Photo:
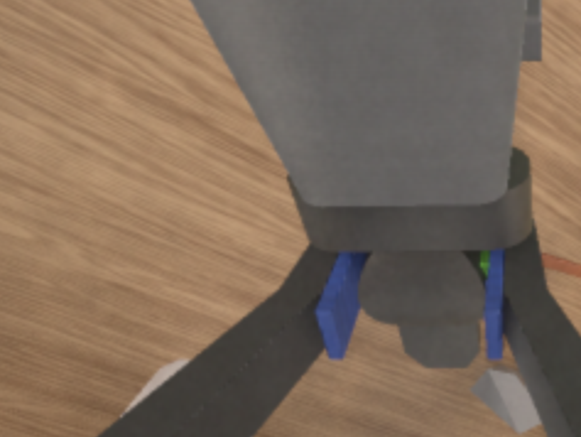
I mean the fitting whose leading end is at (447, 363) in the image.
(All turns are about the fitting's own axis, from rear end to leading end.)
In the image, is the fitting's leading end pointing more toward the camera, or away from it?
away
